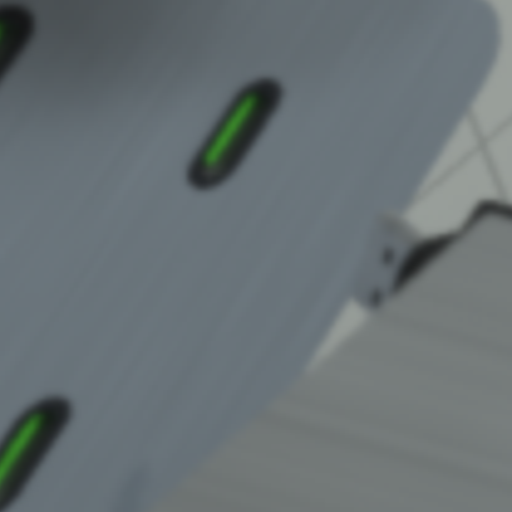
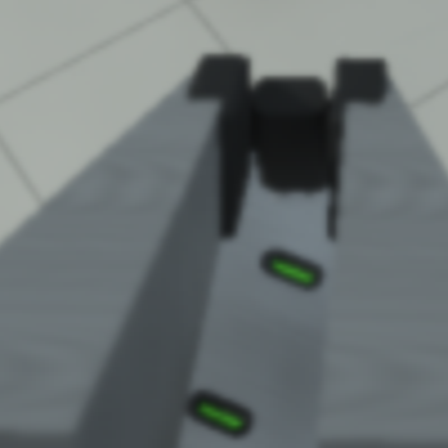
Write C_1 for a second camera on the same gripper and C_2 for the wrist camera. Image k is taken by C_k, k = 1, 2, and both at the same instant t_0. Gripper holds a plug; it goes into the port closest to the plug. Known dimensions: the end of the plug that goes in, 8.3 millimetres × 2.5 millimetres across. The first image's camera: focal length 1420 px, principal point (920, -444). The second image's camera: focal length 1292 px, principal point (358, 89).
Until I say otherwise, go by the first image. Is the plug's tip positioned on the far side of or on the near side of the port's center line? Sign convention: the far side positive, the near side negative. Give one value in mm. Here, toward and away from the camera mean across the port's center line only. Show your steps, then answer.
The first image: tip at (373, 253), port at (235, 133)
The second image: tip at (299, 197), port at (291, 269)
Let g be the gap along the axis, d the offset away from the first image's camera, and s the offset to the right in the first image
s ≈ 1.0 mm
In the first image it looks 15.7 mm out along the axis: 0.69 g + 0.72 d = 15.7
In the second image it looks 1.4 mm across the axis (right is positive): 0.73 d - 0.69 s = 1.4
Solving: g = 19.8 mm, d = 2.9 mm
Final answer: 2.9

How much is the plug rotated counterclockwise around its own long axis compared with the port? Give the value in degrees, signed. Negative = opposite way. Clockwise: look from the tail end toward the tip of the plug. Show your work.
Across its tip, its midline runs from (360, 298) to (386, 208)
Matched to the port, that would run from (345, 300) to (400, 207)
So it's rolled about 22° counterclockwise
Final answer: 22

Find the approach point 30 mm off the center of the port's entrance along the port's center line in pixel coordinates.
(415, 316)

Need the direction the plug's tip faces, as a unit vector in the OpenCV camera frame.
[-0.79, -0.22, 0.58]

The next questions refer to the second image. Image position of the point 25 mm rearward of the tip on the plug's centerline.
(291, 107)

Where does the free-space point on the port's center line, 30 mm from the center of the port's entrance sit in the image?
(289, 180)

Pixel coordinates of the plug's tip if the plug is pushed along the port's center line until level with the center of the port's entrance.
(299, 253)

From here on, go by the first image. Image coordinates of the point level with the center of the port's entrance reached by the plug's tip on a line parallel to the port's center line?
(260, 139)

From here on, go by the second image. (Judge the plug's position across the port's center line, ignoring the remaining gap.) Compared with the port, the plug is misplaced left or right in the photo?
Right
